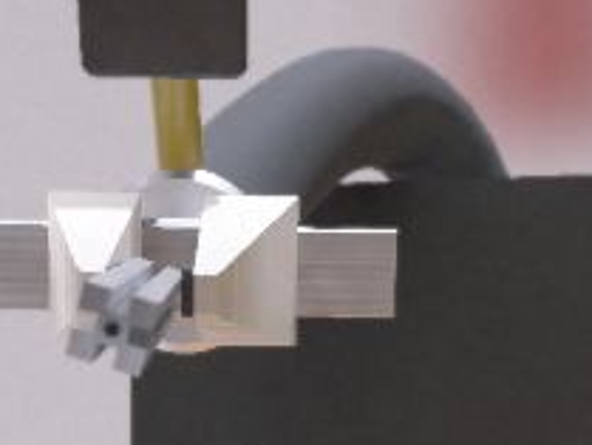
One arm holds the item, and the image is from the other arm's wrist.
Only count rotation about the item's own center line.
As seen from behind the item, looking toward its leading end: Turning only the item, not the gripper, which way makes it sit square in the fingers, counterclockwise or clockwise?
clockwise
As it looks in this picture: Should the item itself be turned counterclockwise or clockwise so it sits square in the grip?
counterclockwise
